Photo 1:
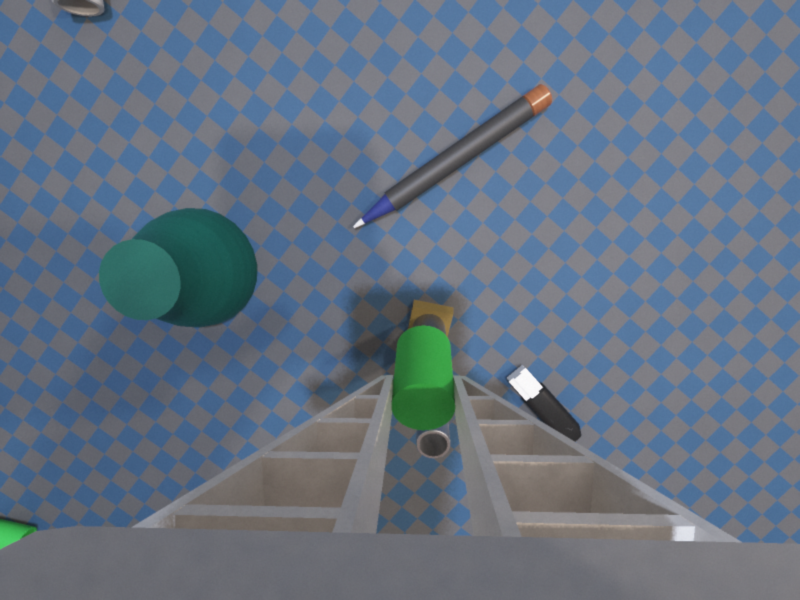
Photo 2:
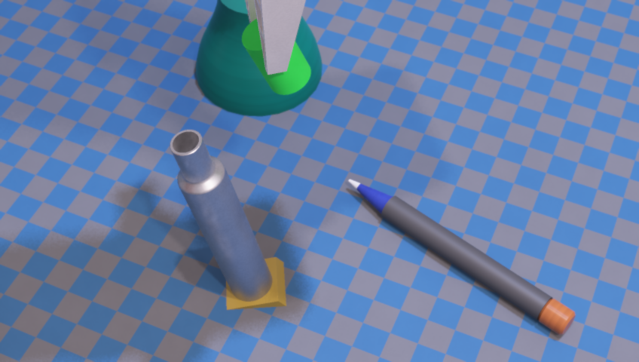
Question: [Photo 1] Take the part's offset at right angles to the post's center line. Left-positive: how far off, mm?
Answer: 2.2 mm
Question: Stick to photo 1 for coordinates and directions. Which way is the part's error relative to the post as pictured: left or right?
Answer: Left
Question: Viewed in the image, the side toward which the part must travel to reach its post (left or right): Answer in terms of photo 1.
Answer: Right
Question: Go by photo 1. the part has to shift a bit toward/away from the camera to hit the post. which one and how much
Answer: away, 43.0 mm
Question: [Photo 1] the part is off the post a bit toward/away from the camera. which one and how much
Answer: toward, 43.0 mm
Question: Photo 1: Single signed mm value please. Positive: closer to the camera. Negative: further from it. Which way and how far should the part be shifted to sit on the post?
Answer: -43.0
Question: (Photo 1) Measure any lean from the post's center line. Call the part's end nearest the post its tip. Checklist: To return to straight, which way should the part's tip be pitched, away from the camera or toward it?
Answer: The tip should be pitched 10° away from the camera.
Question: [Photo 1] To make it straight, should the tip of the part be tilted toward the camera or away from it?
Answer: The tip should be tilted 10° away from the camera.
